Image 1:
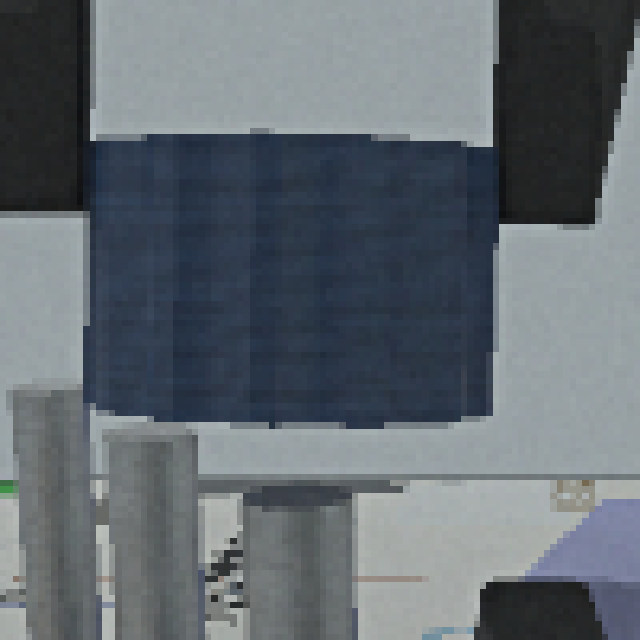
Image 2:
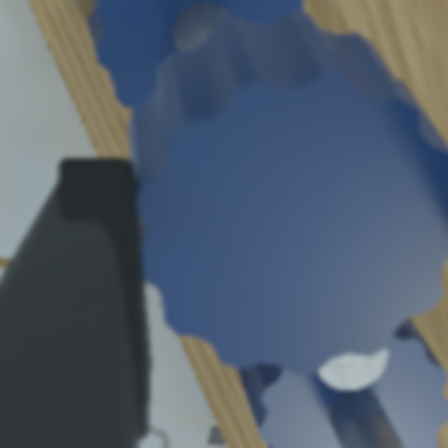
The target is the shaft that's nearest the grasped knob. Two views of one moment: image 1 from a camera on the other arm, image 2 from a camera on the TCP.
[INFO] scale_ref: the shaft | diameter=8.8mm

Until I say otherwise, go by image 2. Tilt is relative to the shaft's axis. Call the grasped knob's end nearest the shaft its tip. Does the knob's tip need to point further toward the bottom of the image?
Yes
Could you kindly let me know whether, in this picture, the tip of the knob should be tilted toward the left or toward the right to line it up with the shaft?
The tip should be tilted toward the left.
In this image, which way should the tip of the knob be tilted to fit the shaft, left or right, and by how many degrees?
Left, 3 degrees
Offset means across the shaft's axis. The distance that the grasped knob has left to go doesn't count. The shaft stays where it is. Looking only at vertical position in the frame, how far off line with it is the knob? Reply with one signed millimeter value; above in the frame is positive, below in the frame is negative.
-2.5 mm
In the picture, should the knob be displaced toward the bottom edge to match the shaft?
No
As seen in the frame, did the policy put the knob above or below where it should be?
Below
